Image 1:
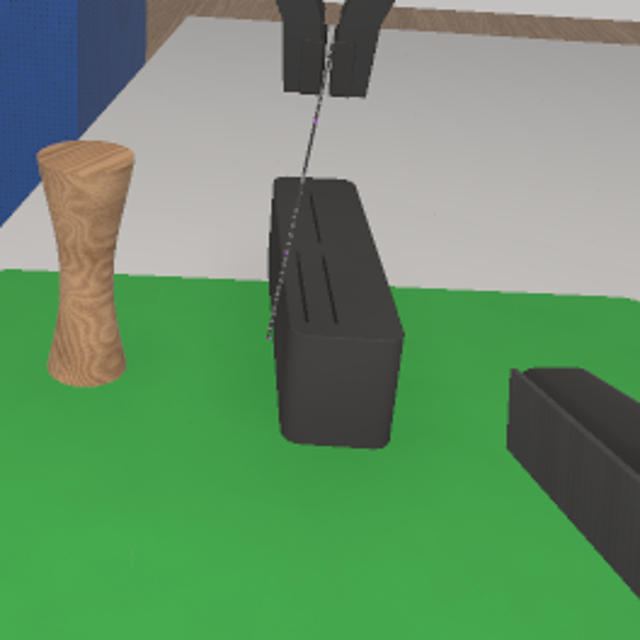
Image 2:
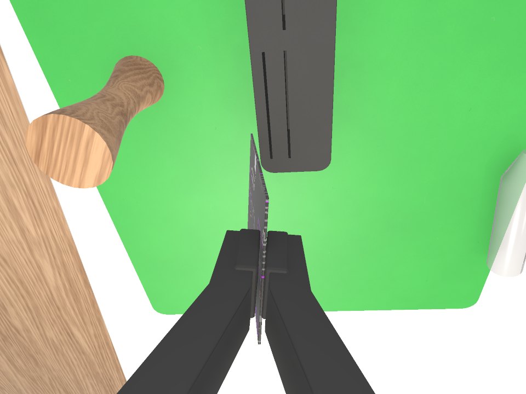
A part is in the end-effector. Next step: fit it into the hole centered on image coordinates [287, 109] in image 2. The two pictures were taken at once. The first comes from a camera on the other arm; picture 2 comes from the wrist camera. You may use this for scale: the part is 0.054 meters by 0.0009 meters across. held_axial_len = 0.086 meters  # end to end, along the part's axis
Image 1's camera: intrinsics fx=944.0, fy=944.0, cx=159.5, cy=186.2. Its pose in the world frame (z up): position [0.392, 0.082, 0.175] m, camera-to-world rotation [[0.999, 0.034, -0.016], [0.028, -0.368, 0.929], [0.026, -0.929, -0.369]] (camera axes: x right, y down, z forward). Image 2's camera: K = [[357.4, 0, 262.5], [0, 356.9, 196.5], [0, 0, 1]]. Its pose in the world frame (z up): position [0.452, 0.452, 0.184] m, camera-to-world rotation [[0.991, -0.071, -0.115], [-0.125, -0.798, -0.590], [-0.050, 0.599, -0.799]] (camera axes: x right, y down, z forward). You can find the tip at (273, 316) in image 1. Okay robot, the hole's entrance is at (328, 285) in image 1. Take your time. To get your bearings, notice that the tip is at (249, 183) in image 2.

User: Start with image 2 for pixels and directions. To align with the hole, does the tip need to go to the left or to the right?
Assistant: right
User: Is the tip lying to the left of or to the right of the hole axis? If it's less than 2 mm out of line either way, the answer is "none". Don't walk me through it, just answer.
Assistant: left
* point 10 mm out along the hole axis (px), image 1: (331, 259)
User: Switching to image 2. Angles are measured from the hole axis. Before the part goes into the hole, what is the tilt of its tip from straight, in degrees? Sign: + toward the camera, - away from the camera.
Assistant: -15.1°
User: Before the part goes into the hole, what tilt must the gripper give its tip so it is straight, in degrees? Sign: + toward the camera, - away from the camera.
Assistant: +15.1°
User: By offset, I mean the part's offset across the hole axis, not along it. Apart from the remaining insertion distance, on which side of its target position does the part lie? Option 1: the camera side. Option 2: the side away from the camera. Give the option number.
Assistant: 2
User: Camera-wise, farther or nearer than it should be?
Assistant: Farther
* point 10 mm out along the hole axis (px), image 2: (287, 118)
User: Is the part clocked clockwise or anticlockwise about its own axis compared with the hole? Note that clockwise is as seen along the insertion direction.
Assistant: clockwise
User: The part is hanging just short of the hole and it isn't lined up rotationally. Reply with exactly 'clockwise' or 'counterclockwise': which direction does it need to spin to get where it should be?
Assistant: counterclockwise
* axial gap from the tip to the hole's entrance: 7.1 mm
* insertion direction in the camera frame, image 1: [-0.03, 0.93, 0.37]
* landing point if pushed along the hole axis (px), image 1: (271, 336)
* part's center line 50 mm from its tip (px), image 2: (255, 225)
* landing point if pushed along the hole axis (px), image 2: (250, 176)
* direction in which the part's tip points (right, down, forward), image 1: [-0.19, 0.97, 0.14]
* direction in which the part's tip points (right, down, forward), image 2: [-0.08, -0.38, 0.92]
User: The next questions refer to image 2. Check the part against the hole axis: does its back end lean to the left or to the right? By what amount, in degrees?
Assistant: right, 6.5°
